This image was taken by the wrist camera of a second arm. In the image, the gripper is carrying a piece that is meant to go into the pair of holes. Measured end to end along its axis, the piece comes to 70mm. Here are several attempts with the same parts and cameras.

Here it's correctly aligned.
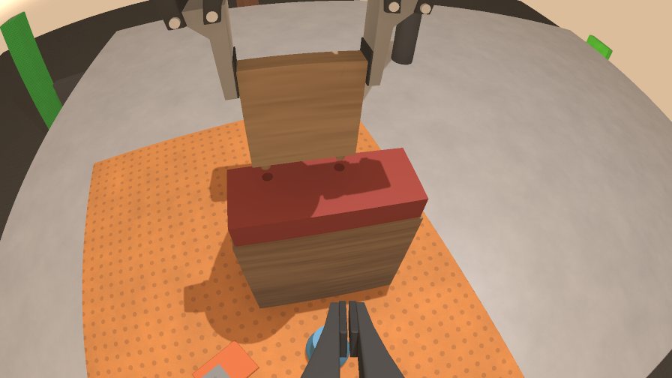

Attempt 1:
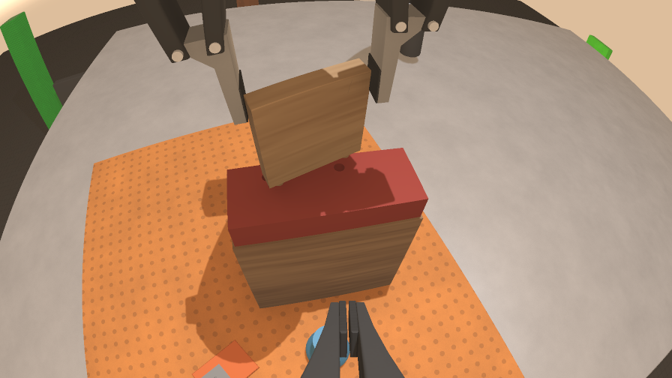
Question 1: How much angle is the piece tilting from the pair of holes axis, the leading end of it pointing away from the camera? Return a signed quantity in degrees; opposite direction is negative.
7.5

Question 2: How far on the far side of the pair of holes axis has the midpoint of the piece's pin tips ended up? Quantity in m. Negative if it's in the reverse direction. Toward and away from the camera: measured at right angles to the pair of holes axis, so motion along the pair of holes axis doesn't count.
0.0009

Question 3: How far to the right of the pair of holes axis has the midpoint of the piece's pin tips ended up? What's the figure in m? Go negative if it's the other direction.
0.0056

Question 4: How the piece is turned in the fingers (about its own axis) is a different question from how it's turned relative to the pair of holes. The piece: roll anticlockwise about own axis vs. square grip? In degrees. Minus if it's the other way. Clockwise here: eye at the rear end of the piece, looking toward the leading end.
16.1

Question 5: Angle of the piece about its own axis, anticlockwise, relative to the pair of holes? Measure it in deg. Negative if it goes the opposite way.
16.3
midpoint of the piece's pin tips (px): (312, 168)
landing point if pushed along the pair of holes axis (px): (312, 170)

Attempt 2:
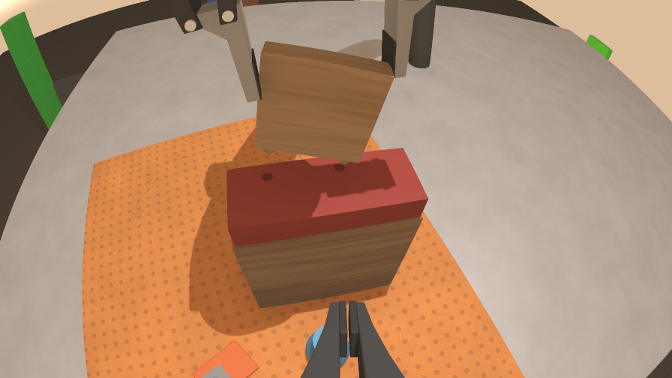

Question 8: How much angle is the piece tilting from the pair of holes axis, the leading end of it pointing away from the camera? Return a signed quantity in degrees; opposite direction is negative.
3.9

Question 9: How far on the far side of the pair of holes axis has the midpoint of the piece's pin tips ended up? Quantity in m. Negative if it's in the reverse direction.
0.0014

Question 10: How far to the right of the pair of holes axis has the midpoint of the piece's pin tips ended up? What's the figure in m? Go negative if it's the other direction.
0.0021

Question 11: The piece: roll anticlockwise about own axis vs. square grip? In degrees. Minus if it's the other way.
-13.9

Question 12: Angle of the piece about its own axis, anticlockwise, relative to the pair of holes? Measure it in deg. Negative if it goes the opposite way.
-12.9
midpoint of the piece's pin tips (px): (306, 156)
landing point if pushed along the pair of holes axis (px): (306, 170)

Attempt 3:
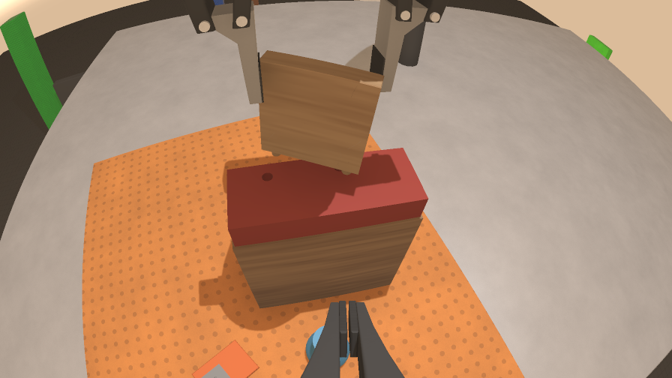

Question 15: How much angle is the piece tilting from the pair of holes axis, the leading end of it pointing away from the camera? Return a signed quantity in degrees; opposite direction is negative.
2.2

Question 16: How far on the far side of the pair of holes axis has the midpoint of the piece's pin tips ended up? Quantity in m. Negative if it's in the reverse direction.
0.0041

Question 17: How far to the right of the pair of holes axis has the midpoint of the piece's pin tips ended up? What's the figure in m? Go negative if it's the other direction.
0.0046

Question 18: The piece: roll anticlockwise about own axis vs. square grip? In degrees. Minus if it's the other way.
-26.4

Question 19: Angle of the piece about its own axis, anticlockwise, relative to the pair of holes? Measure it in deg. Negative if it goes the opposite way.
-26.3
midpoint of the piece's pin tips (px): (310, 162)
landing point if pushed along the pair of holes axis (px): (310, 167)

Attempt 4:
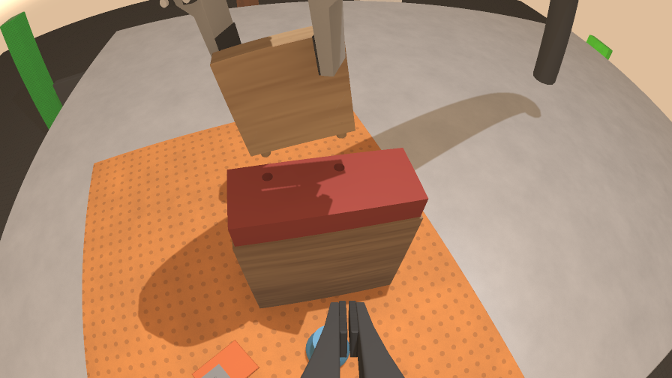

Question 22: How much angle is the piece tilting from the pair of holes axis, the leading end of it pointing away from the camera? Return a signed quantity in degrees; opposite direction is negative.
2.3

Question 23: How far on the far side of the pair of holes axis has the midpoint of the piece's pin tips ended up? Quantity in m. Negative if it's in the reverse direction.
0.0033

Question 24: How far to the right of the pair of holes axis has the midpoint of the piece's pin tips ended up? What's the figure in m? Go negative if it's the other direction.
0.0005

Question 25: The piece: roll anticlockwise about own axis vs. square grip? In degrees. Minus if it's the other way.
30.4

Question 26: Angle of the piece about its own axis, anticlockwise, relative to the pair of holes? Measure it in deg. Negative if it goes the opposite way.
-1.2
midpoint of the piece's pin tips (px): (303, 144)
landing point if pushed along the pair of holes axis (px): (304, 168)

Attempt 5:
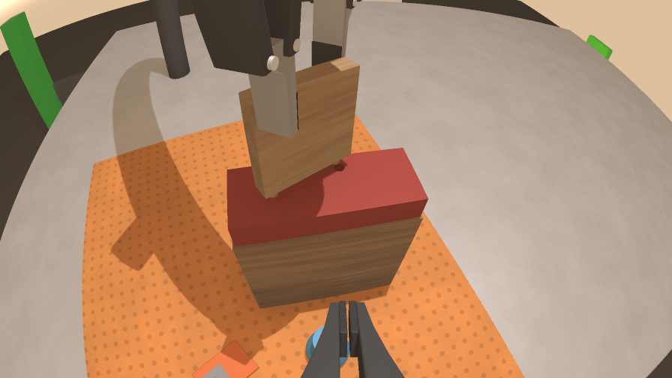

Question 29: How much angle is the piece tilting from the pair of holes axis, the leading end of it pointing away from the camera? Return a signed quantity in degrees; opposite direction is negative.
-1.4

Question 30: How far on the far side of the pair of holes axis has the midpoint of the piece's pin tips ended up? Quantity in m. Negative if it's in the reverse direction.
-0.0065

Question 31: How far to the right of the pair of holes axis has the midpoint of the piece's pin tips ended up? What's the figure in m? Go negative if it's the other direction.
0.0009

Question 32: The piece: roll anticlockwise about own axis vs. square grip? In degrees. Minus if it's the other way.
-30.0

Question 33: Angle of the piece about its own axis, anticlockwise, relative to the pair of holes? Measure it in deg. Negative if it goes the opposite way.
25.6
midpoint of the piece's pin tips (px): (305, 177)
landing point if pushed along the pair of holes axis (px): (305, 179)

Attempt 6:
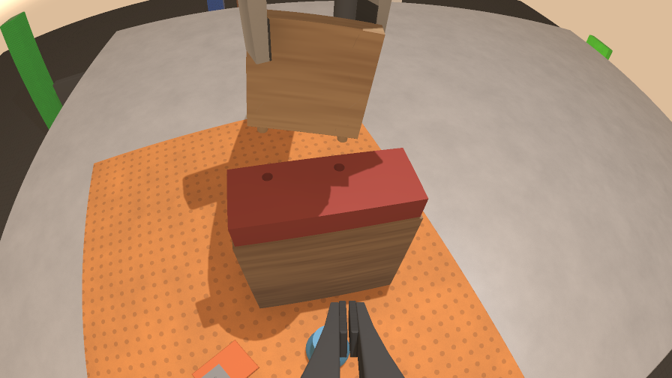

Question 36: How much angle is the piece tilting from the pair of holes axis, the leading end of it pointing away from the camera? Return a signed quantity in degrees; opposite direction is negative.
-0.9

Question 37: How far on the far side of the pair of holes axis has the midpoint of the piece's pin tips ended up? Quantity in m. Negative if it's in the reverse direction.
0.0028

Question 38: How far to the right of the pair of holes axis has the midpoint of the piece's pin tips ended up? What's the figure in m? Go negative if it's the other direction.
-0.0003

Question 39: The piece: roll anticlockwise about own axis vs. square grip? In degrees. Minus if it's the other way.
-29.4

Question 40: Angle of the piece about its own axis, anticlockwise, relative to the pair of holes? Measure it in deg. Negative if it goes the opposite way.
-13.7
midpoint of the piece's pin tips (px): (302, 134)
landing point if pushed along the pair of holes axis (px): (303, 168)

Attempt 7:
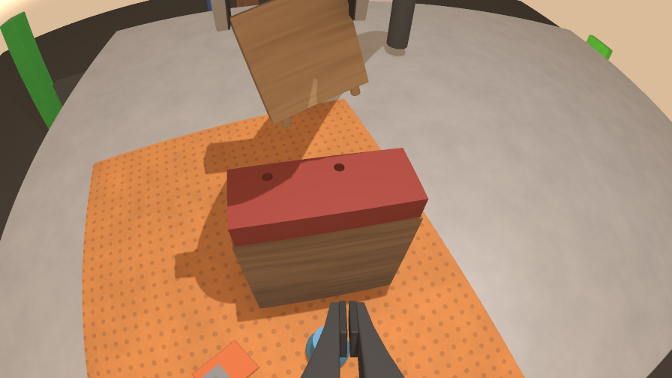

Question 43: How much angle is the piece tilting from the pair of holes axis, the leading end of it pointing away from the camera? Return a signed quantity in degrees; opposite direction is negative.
-11.0

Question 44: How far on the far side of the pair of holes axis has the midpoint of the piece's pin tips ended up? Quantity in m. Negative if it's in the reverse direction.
0.0183

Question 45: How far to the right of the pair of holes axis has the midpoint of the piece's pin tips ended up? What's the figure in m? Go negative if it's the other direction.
0.0112

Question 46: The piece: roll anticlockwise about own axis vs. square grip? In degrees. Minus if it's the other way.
10.9

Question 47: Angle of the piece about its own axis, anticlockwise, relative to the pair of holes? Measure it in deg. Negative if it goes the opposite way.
12.9
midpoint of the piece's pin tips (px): (322, 109)
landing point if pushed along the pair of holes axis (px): (321, 151)
